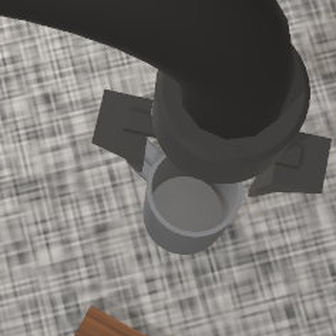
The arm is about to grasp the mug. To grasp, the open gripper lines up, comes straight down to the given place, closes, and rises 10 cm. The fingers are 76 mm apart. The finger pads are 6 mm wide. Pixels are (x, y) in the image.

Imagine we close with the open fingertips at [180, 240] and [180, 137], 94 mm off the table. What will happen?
It's held firmly, and lifts cleanly.
